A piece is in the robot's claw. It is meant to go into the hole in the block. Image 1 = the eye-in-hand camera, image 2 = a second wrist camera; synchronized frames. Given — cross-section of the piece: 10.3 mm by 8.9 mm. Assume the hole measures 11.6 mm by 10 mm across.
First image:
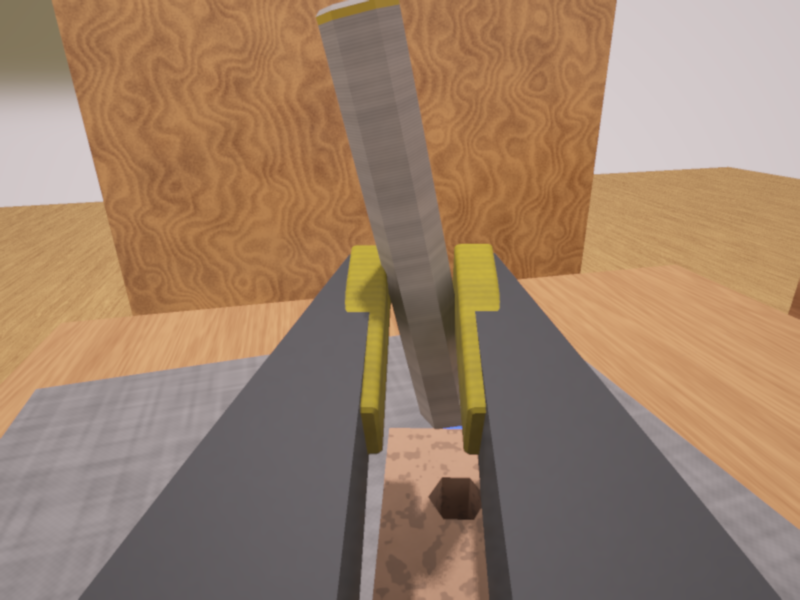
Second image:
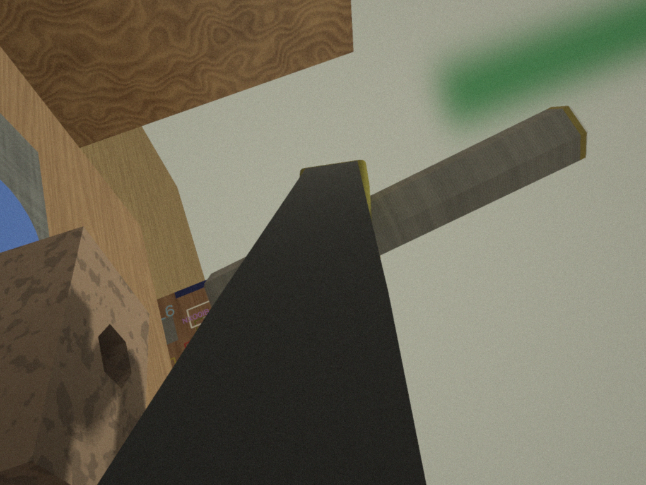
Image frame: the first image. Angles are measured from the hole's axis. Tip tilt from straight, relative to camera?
2° away from the camera.
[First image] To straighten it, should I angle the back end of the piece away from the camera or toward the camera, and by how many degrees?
Away from the camera, 2 degrees
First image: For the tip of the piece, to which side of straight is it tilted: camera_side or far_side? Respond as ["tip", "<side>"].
["tip", "far_side"]
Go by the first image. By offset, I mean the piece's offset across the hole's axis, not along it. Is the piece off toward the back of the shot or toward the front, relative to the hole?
Toward the back
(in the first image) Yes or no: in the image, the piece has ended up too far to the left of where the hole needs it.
Yes
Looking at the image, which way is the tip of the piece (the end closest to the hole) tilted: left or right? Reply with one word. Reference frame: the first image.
right
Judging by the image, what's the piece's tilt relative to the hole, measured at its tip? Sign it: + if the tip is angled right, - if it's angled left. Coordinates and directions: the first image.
11°
